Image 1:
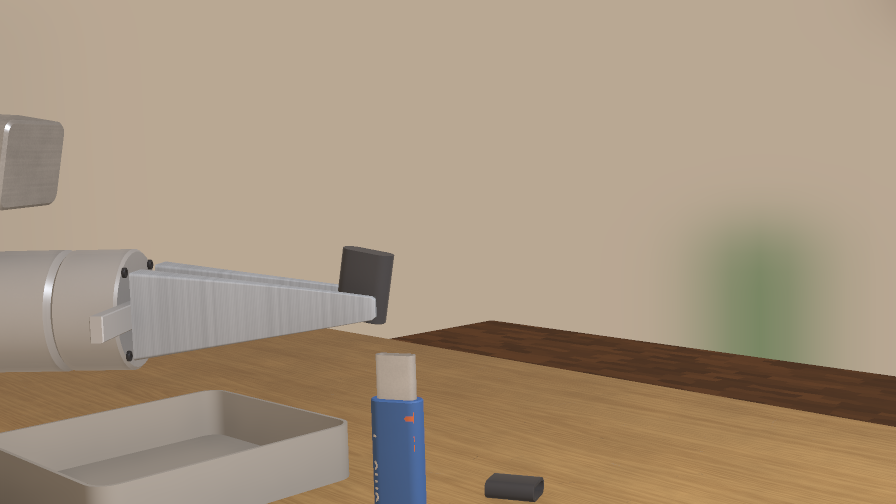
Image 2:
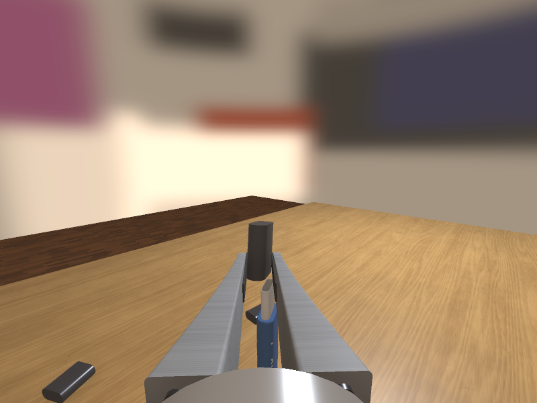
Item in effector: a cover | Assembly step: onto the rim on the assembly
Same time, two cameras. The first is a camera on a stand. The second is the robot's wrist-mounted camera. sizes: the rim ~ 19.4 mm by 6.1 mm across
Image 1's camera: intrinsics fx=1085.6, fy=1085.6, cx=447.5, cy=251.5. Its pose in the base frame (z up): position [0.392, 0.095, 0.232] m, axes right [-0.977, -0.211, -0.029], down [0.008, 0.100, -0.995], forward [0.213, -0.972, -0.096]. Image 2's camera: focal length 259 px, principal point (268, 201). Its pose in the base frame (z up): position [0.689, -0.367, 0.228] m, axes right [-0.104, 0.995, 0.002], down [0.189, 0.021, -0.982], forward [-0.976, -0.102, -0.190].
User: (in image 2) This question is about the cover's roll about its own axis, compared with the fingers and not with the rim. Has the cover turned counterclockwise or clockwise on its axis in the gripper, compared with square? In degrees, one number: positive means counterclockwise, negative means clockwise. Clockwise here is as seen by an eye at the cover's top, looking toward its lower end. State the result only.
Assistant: -16
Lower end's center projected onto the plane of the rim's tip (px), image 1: (361, 352)

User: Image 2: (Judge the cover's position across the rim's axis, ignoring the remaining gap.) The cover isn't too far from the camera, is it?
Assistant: No, it isn't.
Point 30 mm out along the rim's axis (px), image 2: (267, 244)
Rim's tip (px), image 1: (395, 354)
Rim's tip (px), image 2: (267, 284)
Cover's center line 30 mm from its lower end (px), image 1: (367, 255)

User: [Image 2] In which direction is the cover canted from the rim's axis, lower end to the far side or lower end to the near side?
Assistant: Near side

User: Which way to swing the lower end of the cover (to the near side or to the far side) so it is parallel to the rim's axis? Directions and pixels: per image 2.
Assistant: Far side
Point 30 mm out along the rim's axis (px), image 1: (393, 290)
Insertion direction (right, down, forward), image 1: [0.03, 0.99, 0.10]
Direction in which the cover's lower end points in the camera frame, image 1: [-0.13, 0.98, 0.16]
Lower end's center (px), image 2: (259, 274)
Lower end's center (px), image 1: (360, 318)
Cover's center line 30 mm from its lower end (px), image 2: (261, 226)
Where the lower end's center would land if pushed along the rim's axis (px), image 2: (259, 298)

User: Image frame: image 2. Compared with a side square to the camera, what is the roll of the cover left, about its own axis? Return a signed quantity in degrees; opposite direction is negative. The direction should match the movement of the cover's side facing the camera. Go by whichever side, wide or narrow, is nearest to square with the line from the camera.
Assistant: +15
